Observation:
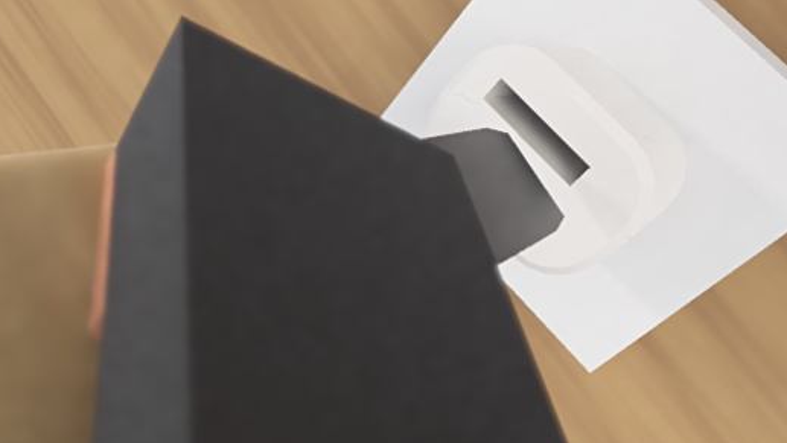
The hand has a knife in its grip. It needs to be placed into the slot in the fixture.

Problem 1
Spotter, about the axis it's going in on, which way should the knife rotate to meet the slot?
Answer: Counterclockwise
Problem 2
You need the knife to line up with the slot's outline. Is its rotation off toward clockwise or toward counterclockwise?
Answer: It's off toward clockwise.
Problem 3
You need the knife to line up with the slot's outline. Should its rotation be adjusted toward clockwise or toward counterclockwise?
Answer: It should be adjusted toward counterclockwise.
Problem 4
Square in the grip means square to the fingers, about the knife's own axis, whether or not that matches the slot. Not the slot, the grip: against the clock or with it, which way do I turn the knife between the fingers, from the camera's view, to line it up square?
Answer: against
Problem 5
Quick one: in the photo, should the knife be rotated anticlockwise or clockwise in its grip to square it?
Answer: It should be rotated anticlockwise in its grip.
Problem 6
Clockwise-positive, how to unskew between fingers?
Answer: -10°
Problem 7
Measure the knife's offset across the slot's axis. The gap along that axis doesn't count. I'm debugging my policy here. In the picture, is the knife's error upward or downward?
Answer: Downward
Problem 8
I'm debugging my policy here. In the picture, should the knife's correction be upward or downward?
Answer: Upward
